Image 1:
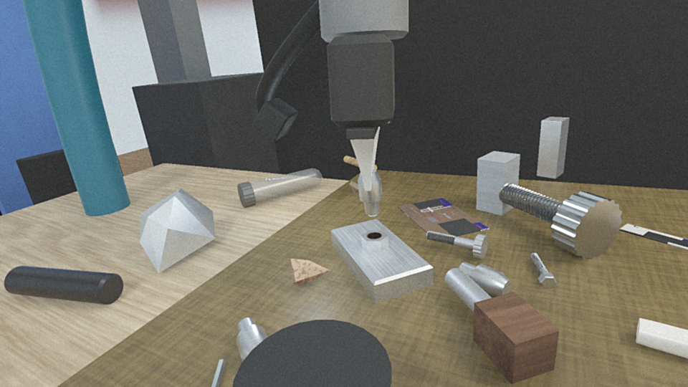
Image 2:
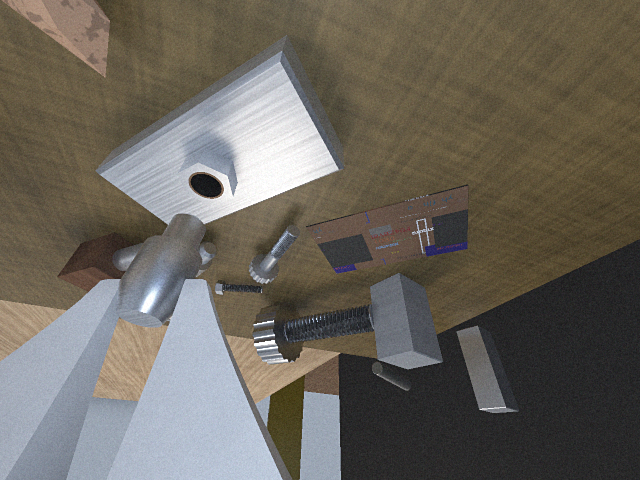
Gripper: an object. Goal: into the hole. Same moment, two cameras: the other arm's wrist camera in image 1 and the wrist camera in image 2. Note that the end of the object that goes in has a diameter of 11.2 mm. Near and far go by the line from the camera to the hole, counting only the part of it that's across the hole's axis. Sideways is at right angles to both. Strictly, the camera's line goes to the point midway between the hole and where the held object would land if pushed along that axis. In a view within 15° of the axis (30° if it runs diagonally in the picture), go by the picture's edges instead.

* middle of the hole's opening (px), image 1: (374,235)
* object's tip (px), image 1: (372,214)
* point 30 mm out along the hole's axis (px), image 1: (371,200)
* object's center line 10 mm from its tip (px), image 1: (371,202)
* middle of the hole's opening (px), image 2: (206,185)
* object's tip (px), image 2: (191,221)
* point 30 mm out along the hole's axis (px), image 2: (180,247)
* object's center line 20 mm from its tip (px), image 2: (165,269)
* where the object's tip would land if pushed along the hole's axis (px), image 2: (206,185)
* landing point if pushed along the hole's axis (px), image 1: (374,235)
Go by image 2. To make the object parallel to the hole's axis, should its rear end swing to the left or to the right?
right
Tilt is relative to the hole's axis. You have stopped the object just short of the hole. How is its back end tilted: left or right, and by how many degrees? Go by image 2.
Left, 4°
